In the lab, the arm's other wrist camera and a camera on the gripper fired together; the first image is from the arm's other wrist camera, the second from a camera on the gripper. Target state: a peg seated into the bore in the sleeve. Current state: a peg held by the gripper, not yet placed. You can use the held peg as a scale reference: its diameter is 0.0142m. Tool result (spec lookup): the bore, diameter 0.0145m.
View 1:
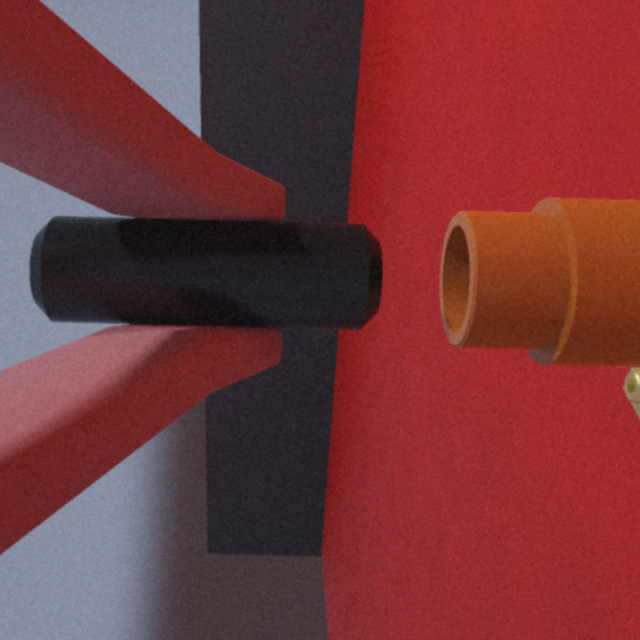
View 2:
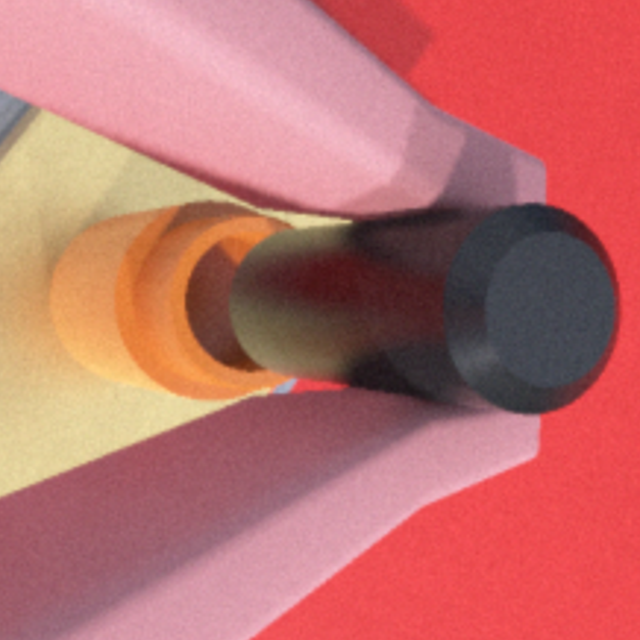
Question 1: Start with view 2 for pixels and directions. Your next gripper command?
It's lined up and straight, so slide it straight in.

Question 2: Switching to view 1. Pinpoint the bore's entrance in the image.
x=455, y=279

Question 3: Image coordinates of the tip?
x=376, y=277

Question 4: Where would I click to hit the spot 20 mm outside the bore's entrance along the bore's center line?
x=306, y=275

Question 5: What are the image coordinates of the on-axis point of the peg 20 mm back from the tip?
x=227, y=273

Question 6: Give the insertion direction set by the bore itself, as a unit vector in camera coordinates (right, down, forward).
[1.00, 0.03, 0.00]

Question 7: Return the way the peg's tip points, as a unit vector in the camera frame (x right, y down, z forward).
[1.00, 0.03, 0.01]

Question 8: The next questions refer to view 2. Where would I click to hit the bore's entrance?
x=254, y=302

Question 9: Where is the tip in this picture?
x=293, y=303

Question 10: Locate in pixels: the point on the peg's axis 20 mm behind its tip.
x=385, y=305

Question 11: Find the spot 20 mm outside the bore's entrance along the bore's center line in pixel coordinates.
x=334, y=304

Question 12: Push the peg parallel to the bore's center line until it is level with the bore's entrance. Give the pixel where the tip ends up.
x=254, y=302

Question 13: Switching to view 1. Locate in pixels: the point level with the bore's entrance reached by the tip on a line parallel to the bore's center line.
x=455, y=279

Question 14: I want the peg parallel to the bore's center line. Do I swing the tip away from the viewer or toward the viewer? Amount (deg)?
1° toward
